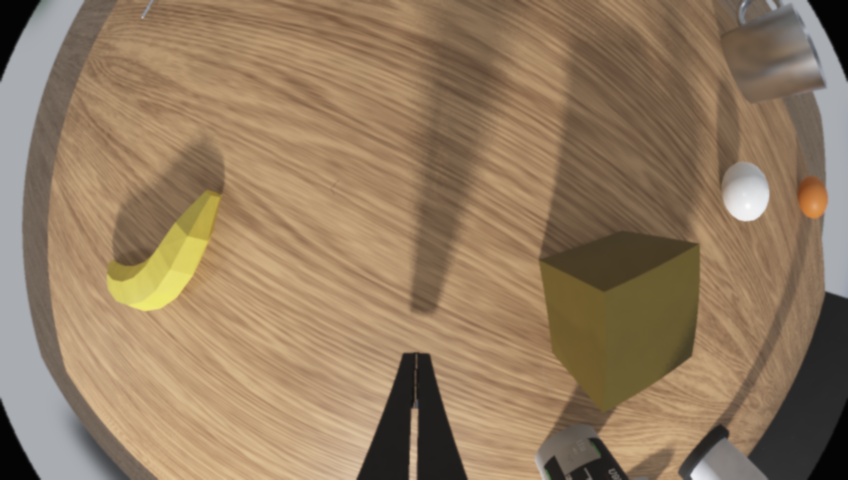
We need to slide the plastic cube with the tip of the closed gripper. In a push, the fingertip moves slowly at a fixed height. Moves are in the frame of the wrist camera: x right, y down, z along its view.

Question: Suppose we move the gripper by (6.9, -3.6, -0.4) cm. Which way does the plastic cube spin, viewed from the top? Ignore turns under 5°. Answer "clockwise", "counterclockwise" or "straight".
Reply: clockwise

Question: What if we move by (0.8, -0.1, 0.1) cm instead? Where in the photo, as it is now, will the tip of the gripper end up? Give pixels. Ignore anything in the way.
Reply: (433, 354)

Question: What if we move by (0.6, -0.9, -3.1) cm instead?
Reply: (431, 370)

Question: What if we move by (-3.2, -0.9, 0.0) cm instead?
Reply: (347, 336)
